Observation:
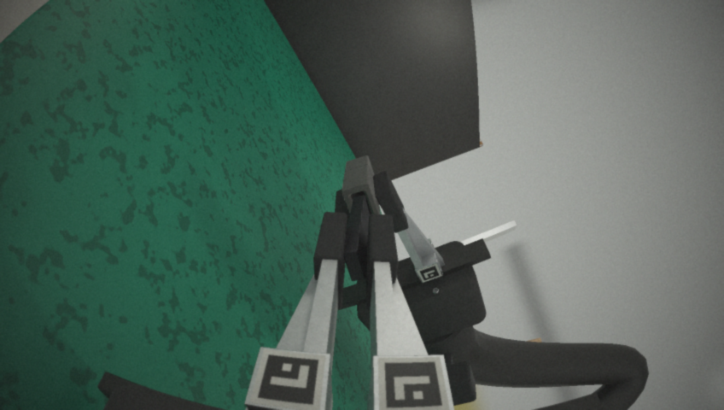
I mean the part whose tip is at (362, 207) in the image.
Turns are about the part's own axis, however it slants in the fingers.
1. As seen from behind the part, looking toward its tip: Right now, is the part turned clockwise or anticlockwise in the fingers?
anticlockwise

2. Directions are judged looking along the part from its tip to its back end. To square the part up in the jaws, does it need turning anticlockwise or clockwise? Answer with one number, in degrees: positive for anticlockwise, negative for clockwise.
+17

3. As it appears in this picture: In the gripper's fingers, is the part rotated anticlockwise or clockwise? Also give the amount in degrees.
anticlockwise, 17 deg

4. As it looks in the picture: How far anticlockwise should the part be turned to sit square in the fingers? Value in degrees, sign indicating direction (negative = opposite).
-17
